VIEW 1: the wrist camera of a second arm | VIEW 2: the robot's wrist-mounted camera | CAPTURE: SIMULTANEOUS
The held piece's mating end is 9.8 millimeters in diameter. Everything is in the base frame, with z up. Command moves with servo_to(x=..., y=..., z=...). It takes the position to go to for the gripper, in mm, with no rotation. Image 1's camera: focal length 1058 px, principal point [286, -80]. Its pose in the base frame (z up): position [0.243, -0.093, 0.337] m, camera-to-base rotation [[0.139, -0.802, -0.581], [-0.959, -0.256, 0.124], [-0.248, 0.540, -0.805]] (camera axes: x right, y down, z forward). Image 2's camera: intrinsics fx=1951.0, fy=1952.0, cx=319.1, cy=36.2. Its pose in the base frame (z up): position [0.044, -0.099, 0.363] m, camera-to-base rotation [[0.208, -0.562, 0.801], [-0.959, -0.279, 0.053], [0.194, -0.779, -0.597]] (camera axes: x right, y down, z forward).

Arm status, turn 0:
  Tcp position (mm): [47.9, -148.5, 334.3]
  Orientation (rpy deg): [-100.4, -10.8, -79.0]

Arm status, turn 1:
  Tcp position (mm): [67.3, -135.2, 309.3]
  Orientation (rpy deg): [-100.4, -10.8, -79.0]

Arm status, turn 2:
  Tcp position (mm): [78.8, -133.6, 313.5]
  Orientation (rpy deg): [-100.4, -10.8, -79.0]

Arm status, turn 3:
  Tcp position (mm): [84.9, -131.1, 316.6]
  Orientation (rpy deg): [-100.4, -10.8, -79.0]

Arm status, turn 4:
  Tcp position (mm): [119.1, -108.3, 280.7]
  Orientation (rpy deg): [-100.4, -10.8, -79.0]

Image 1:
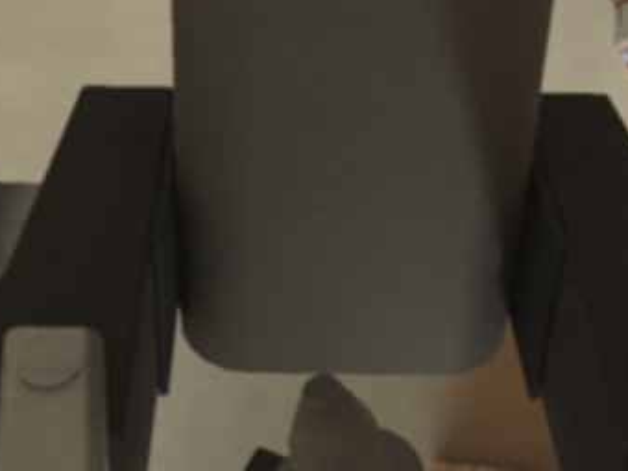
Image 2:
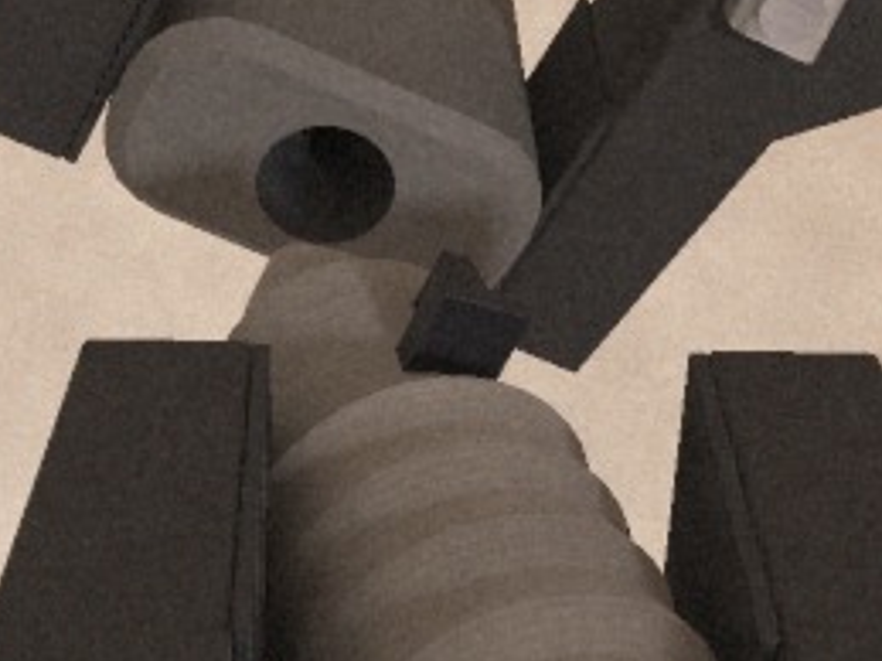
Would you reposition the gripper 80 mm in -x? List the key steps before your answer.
Now at [119.1, -108.3, 280.7]
Move by [-80.0, 0.0, 0.0]
x: 119.1 - 80.0 = 39.1
y: -108.3 + 0.0 = -108.3
z: 280.7 + 0.0 = 280.7
So: servo_to(x=39.1, y=-108.3, z=280.7)

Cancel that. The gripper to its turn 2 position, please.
servo_to(x=78.8, y=-133.6, z=313.5)

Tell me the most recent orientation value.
[-100.4, -10.8, -79.0]
